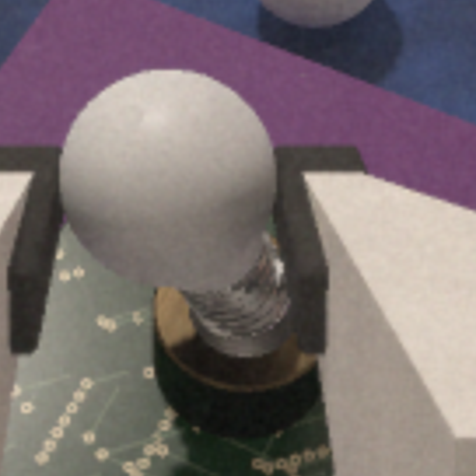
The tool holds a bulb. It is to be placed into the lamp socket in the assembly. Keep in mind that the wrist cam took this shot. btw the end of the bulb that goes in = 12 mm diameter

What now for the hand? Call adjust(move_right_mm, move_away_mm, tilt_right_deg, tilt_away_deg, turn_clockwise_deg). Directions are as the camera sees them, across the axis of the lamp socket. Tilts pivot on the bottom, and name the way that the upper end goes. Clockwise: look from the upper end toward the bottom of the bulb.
adjust(0.0, 0.4, 20, 2, 0)
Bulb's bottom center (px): (245, 296)
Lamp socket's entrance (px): (244, 306)
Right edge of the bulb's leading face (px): (293, 292)
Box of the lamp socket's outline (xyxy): [188, 259, 300, 356]
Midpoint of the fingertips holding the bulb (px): (167, 179)
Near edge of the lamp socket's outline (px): (240, 356)
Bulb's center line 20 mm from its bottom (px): (186, 207)
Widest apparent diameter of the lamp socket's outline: 112 px
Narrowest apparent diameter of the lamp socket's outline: 97 px
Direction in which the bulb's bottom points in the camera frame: [0.35, 0.53, 0.77]
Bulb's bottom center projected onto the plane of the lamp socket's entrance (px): (244, 309)
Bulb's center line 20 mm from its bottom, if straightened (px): (252, 199)
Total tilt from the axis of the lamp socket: 20°
